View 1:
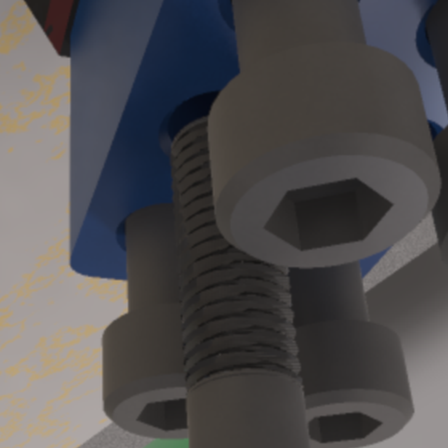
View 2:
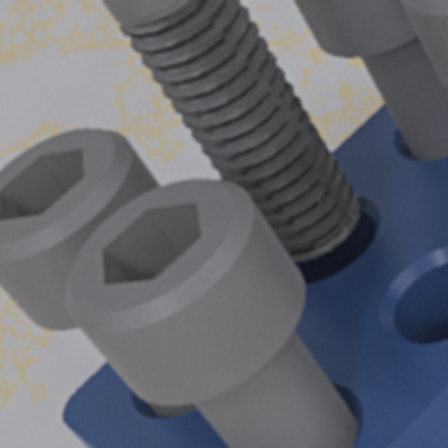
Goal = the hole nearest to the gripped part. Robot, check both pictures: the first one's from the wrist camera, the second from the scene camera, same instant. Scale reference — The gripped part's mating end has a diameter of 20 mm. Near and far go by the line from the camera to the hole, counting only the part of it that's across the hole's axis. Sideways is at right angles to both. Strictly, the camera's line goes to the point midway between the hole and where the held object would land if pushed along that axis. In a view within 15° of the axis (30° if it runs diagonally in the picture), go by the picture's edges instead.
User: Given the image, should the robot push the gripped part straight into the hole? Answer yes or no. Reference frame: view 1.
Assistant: Yes. It's lined up and straight, so push it straight in.
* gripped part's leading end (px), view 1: (220, 144)
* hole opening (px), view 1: (219, 132)
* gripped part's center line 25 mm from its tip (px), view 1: (230, 252)
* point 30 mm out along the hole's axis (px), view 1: (231, 261)
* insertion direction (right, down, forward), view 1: [0.00, -0.88, 0.48]
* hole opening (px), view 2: (323, 239)
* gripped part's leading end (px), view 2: (316, 227)
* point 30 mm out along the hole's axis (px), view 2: (245, 115)
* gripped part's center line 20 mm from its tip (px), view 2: (264, 146)
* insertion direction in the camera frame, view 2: [0.36, 0.61, 0.71]
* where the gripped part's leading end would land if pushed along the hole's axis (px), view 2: (323, 239)
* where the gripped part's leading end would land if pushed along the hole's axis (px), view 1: (219, 132)
